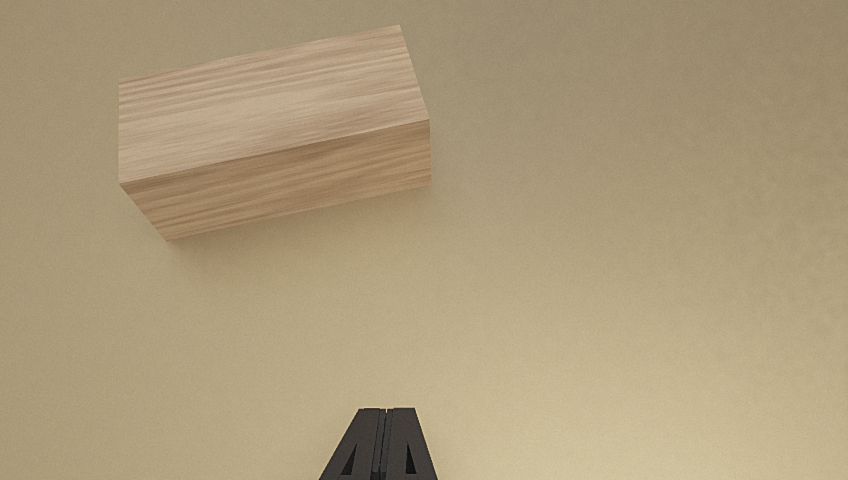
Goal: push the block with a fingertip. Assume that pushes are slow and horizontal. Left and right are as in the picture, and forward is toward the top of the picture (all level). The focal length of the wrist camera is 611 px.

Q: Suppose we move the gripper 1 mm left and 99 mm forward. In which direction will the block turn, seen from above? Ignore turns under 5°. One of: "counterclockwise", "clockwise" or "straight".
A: counterclockwise

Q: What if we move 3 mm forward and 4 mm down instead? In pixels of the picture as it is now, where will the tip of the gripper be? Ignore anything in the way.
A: (390, 430)
